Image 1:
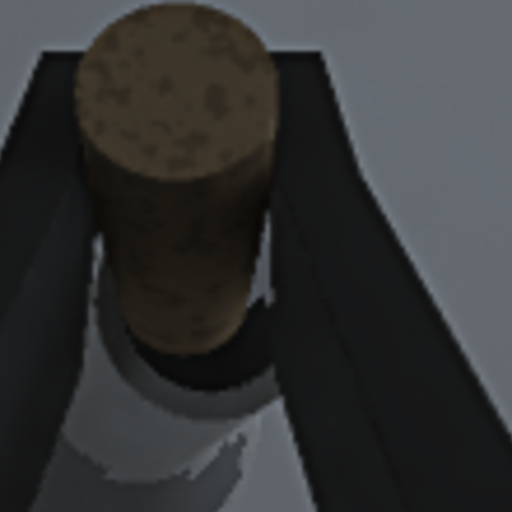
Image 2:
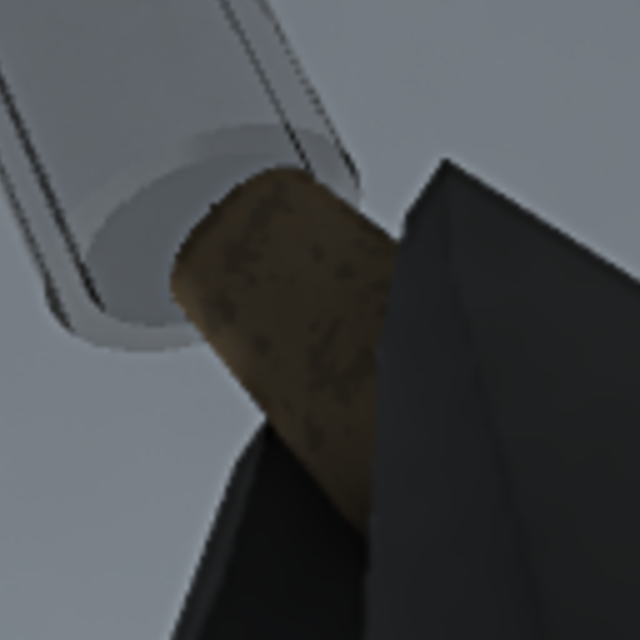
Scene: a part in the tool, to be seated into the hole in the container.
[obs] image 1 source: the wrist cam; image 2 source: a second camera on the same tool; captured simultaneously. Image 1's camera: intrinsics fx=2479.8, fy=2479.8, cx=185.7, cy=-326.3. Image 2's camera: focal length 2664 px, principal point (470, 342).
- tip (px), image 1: (184, 295)
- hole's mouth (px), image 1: (208, 302)
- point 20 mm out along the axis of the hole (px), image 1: (258, 251)
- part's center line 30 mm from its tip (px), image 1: (177, 104)
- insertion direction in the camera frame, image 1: [-0.18, 0.41, 0.89]
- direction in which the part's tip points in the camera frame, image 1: [0.02, 0.64, 0.77]
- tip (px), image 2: (243, 239)
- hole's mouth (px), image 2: (205, 242)
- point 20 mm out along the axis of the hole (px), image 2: (339, 524)
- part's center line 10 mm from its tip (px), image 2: (361, 354)
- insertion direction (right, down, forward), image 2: [-0.40, -0.75, 0.53]
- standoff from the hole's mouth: 1.8 mm
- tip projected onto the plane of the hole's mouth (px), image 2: (232, 216)
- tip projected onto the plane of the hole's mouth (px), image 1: (180, 299)
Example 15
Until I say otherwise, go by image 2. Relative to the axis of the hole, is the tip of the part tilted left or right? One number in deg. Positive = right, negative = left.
-18
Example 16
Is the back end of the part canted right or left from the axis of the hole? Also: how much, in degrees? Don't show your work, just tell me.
right, 18 deg
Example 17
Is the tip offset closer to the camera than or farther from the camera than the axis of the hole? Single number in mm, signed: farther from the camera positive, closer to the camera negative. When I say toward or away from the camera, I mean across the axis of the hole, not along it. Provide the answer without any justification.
-1.2
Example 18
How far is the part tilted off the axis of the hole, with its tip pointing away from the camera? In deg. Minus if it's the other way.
-6
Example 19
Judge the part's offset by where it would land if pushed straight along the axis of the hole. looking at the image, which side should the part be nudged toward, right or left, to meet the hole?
left
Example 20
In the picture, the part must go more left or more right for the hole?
More left
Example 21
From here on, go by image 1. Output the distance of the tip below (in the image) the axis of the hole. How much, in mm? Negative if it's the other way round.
-0.2
